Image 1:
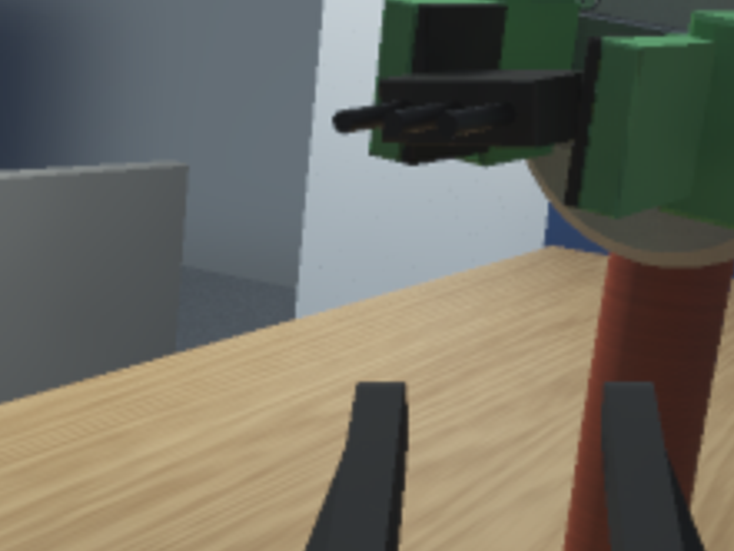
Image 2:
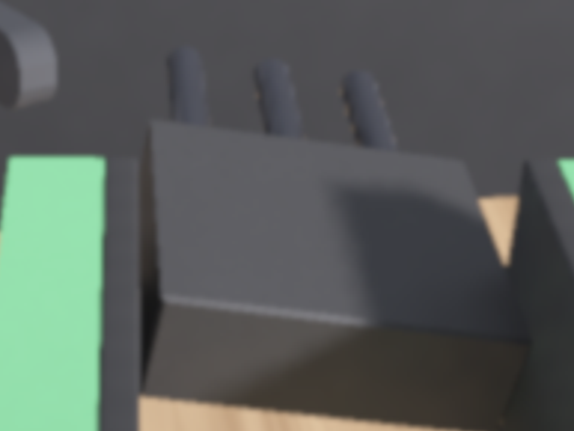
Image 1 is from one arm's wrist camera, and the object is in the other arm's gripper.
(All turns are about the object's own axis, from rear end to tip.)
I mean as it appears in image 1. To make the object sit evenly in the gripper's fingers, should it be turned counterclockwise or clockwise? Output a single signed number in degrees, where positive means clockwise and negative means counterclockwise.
9.8
